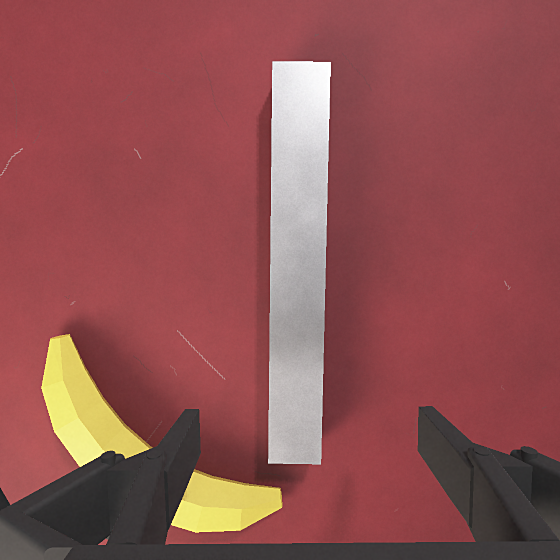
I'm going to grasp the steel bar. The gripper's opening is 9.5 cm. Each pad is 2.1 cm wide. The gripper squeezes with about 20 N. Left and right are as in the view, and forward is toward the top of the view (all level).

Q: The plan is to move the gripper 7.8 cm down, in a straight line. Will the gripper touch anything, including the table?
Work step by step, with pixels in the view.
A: Path of the gripper's tip: (308, 430) to (300, 370)
Height above the table: 6.7 cm to -1.1 cm
After 6.7 cm, a finger hits the table at (223, 361).
Answer: Yes.

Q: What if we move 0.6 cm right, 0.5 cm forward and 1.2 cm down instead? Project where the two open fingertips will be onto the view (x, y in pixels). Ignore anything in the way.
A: (218, 409) and (422, 407)

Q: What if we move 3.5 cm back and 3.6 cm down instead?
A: (216, 459) and (390, 457)
